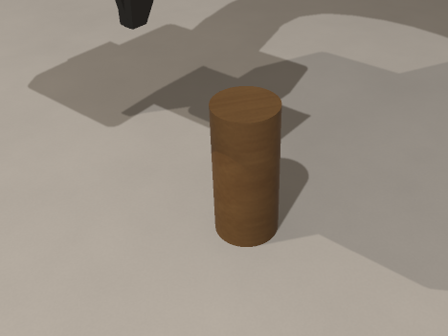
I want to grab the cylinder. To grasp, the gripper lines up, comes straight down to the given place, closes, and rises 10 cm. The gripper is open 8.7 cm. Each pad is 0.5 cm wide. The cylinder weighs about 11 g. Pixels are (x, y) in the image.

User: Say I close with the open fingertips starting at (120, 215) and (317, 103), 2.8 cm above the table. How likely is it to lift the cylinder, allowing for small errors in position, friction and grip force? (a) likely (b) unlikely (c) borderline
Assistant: a
